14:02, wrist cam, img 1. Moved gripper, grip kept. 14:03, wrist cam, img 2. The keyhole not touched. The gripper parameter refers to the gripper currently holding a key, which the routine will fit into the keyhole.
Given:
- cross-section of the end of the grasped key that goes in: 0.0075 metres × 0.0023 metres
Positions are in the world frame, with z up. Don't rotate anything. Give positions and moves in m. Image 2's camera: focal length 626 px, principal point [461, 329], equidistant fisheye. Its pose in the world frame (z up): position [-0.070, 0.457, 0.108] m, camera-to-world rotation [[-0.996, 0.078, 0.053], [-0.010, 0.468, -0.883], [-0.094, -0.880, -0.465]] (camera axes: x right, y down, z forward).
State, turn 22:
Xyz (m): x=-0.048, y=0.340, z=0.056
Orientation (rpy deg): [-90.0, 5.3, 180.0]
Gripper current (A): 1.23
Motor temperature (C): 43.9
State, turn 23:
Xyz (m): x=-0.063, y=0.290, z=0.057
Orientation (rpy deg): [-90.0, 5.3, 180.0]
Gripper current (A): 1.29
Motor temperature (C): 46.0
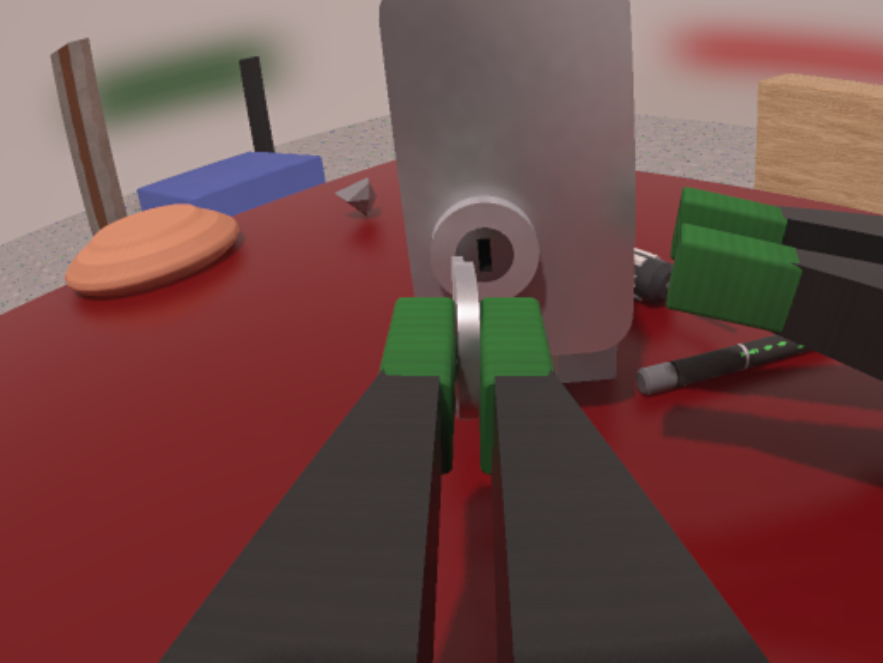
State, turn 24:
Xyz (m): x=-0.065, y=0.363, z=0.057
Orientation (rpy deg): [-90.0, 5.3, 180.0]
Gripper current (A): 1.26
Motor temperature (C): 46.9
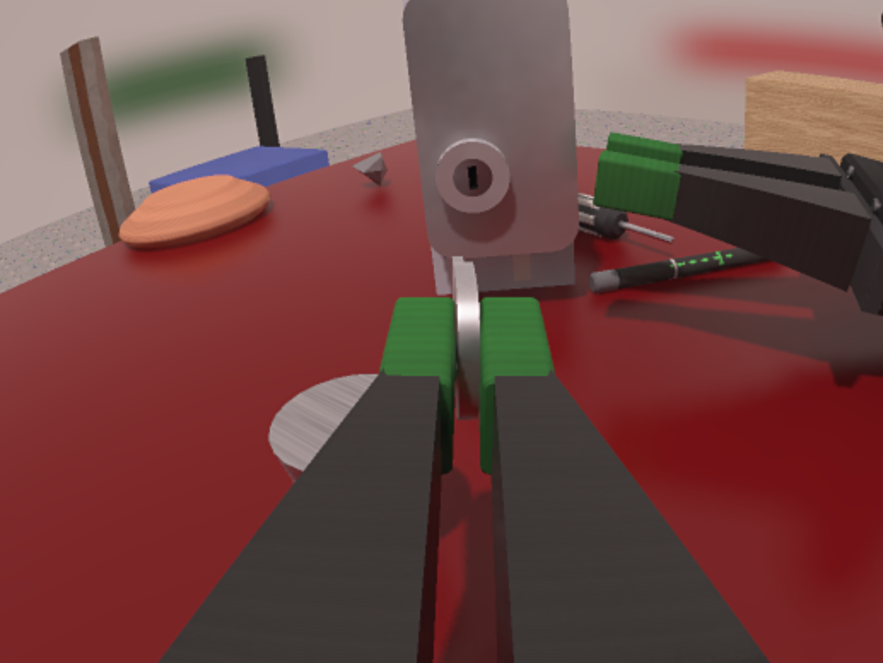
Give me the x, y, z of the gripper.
x=-0.065, y=0.363, z=0.057
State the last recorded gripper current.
1.26 A
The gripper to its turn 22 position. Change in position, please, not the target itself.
x=0.017, y=-0.023, z=-0.001
